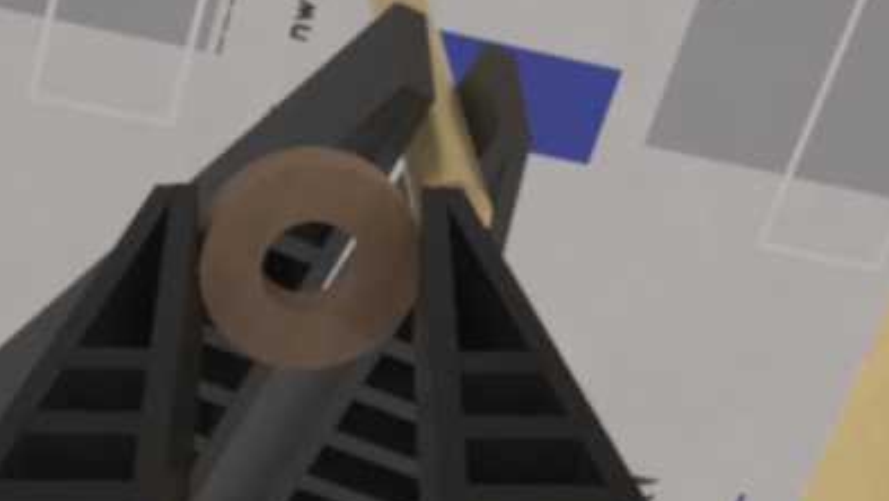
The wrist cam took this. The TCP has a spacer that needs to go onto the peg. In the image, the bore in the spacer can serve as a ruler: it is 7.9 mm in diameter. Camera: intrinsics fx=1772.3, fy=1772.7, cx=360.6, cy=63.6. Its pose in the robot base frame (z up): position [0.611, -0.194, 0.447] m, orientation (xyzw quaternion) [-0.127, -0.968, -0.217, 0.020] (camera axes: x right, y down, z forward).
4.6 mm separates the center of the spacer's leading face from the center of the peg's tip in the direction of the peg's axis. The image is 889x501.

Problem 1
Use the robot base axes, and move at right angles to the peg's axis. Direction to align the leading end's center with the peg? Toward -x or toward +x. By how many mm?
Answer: -x, 11.9 mm

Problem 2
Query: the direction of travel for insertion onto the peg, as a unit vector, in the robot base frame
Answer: [-0.01, 0.01, -1.00]

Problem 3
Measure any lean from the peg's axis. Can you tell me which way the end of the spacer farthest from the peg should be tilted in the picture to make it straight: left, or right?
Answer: Left

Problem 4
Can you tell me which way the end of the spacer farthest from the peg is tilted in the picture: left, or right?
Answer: Right

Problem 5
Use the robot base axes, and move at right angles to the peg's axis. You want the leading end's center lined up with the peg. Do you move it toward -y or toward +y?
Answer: +y

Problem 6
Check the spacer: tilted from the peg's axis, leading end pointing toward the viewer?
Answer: no

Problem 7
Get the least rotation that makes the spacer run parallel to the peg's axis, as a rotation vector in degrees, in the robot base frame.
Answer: [-4, 5, 0]
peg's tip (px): [453, 215]
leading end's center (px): [306, 247]
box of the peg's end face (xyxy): [415, 181, 491, 249]
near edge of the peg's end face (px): [448, 182]
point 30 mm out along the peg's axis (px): [508, 433]
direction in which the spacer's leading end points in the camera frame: [-0.15, -0.31, 0.94]
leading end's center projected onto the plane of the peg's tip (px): [303, 219]
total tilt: 7°
